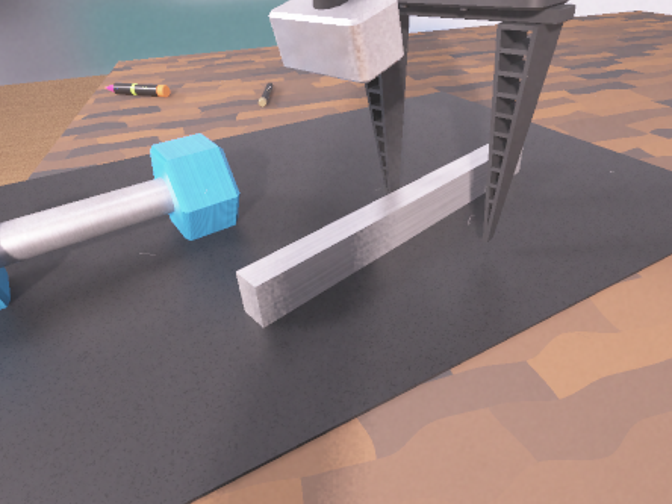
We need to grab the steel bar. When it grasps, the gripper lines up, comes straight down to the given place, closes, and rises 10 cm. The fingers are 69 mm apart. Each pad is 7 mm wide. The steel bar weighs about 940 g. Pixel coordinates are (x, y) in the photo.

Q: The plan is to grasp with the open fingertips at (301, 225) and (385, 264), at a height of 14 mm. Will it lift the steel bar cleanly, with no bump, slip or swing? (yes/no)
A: no
